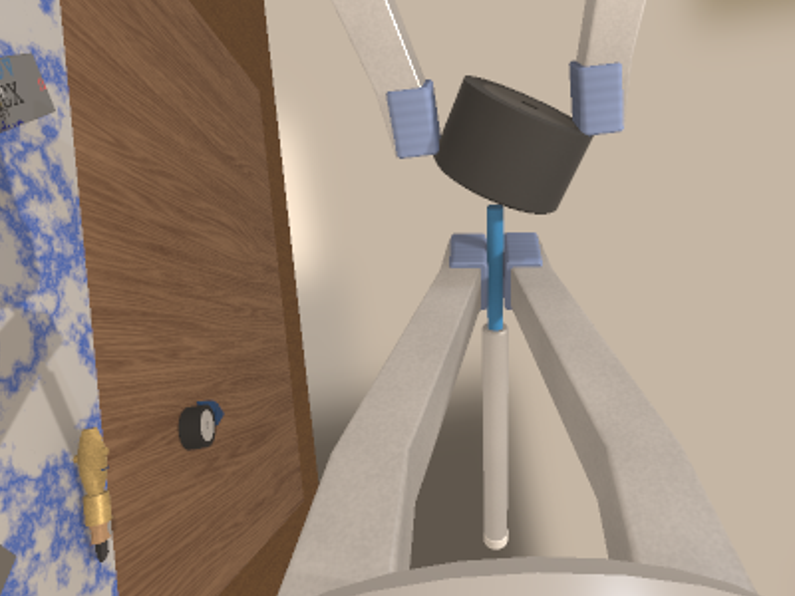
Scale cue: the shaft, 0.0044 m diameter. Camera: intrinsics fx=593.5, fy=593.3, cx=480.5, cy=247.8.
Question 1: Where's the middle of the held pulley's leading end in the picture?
[495, 182]
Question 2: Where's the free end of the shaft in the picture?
[495, 206]
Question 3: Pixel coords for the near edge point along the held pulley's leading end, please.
[495, 204]
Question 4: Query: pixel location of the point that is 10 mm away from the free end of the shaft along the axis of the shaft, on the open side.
[494, 169]
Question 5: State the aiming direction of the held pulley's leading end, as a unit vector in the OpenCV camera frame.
[-0.39, 0.85, 0.37]
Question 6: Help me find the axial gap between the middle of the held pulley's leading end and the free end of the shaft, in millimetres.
7 mm
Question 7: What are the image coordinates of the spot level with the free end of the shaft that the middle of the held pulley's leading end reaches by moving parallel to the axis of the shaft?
[495, 208]
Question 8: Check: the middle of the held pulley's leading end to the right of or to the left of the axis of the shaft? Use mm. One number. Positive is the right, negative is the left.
0
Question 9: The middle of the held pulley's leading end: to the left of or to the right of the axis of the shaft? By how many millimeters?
0 mm
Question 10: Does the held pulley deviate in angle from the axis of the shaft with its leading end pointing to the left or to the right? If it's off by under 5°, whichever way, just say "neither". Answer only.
left
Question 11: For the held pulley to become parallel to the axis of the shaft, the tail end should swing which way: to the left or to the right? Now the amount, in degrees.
left, 23°
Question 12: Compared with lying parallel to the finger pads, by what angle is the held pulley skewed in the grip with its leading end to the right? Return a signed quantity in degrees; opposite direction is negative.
-30
